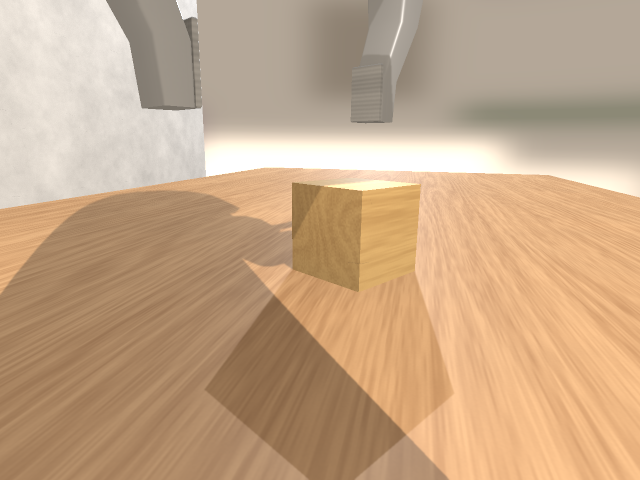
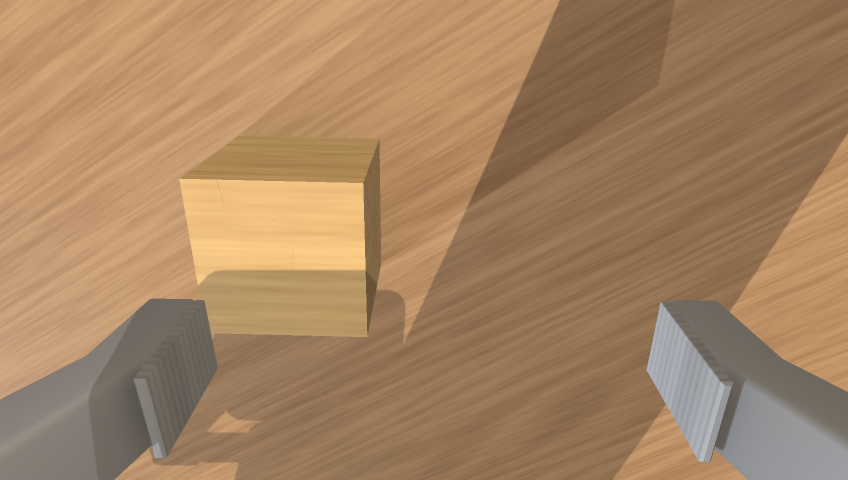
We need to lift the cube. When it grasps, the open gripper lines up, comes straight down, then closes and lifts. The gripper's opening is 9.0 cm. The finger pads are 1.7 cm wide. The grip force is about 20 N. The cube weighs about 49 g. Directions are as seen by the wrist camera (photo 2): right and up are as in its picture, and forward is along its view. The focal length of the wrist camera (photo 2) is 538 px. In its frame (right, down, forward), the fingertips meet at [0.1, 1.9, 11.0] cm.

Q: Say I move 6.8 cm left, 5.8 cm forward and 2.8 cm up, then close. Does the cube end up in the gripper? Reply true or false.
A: false

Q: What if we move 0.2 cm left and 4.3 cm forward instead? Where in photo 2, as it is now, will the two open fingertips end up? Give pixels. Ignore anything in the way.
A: [264, 307] and [580, 308]

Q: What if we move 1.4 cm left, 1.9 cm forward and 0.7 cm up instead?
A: [186, 291] and [561, 292]

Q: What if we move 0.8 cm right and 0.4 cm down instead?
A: [250, 352] and [690, 354]

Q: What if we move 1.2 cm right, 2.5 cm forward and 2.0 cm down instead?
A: [298, 396] and [656, 398]

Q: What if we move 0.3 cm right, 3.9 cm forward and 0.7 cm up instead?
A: [278, 284] and [603, 285]

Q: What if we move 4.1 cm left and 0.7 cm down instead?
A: [14, 370] and [452, 372]

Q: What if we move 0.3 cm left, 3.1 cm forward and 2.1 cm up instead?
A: [248, 232] and [591, 232]

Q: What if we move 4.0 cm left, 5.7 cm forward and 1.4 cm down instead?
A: [156, 347] and [444, 348]
